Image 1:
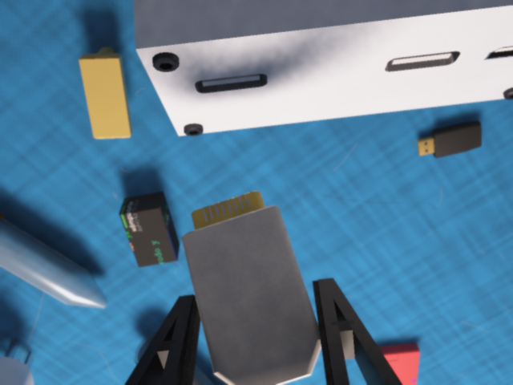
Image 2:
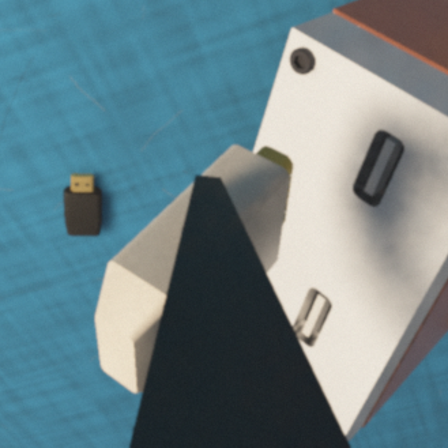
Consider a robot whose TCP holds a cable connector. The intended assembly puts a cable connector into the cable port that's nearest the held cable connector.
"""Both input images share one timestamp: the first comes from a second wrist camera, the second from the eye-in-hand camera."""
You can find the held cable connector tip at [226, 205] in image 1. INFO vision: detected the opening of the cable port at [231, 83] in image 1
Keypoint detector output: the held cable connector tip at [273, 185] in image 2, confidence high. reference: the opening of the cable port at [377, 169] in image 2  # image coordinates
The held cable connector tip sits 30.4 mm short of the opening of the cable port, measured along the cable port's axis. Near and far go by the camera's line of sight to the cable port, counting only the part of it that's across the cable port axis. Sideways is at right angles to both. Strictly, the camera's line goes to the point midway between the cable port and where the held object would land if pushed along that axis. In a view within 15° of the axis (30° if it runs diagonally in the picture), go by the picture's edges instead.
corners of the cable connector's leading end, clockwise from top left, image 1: [188, 211], [259, 188], [262, 198], [195, 220]
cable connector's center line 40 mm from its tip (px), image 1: [271, 361]
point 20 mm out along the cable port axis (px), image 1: [239, 156]
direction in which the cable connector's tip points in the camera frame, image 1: [-0.28, -0.88, 0.39]
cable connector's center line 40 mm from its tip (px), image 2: [138, 331]
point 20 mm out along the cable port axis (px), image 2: [326, 204]
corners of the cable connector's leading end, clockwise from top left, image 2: [261, 141], [295, 157], [285, 227], [254, 210]
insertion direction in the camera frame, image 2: [0.68, -0.31, 0.67]
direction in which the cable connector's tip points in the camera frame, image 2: [0.60, -0.51, 0.62]
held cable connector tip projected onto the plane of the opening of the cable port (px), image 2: [357, 134]
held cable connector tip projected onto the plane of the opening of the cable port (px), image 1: [216, 98]
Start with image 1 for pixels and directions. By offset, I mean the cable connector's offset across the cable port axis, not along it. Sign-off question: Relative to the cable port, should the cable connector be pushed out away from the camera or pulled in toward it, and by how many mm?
In toward the camera, 7.5 mm
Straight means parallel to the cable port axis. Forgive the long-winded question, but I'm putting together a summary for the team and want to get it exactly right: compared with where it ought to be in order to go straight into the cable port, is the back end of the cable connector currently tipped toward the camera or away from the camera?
Toward
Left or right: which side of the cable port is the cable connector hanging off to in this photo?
left
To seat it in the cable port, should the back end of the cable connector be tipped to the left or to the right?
left
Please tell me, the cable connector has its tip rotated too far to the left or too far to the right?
Too far to the left.
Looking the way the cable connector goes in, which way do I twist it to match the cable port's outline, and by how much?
Clockwise, 5°
